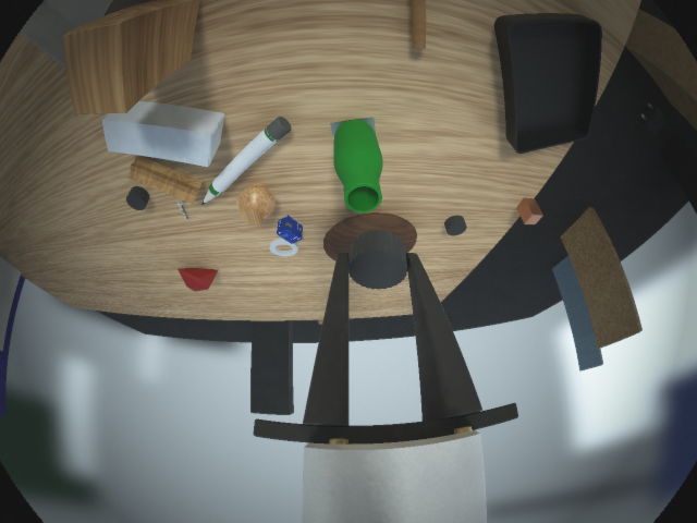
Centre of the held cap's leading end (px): x=378, y=251

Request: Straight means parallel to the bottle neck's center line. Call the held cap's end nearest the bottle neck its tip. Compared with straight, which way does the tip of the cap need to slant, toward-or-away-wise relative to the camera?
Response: Toward the camera

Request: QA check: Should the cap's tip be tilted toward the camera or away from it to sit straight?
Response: The tip should be tilted 5.7° toward the camera.

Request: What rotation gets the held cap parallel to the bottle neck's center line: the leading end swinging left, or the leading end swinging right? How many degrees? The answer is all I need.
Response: 6.8° left

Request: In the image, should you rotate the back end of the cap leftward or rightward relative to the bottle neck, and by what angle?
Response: Rightward, 6.8°
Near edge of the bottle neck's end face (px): x=360, y=184
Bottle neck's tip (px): x=363, y=199
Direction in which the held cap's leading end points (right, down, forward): [0.10, -0.74, 0.67]
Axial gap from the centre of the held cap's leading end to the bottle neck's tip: 35.4 mm
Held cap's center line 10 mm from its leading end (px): x=377, y=265
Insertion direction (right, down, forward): [-0.04, -0.79, 0.61]
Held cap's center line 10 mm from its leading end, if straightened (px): x=380, y=266

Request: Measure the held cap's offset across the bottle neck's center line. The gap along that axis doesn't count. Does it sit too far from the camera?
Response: Yes.

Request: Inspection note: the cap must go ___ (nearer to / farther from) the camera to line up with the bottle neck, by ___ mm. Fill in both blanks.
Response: Nearer to, 6.8 mm
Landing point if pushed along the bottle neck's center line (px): x=371, y=206
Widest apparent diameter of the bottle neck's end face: 36 px
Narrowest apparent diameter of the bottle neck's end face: 28 px
